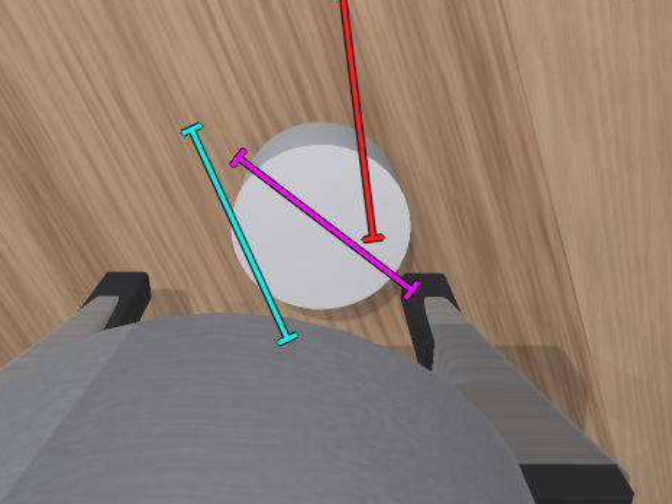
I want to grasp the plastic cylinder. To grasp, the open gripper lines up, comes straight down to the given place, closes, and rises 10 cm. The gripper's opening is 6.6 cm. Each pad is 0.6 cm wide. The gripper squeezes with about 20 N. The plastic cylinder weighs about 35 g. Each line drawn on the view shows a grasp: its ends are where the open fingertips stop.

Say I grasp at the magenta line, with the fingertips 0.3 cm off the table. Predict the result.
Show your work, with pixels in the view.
Open fingertips: (238, 157) and (411, 290)
Way in: clear.
The fingers overlap it by 2.0 cm from their tips.
Width at the pads: 4.4 cm
Once gripped, the pads press on it head-on.
Weight: about 35 g
Center of mass: (320, 213), 0.4 cm horizontally from the middle of where it's gripped
The pads can hold that.
Answer: It's held firmly, and lifts cleanly.
